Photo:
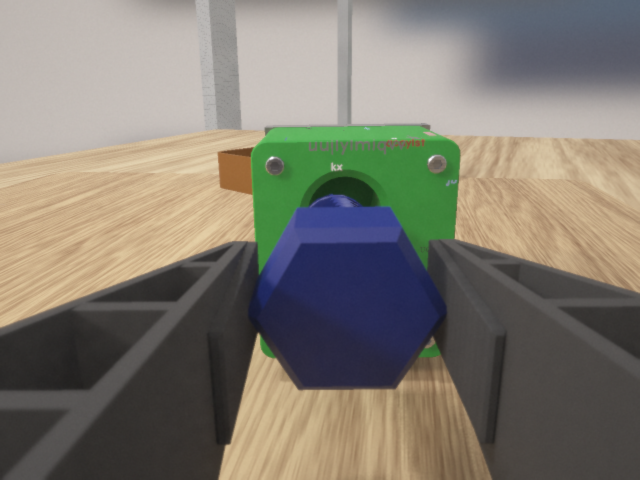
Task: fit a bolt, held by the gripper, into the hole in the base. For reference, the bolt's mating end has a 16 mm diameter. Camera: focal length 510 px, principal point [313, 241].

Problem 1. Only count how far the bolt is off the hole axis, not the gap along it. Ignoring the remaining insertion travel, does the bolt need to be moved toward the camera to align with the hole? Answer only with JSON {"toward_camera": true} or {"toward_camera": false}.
{"toward_camera": true}
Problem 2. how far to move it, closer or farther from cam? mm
closer, 1 mm
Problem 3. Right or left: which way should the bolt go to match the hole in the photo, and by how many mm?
Right, 3 mm
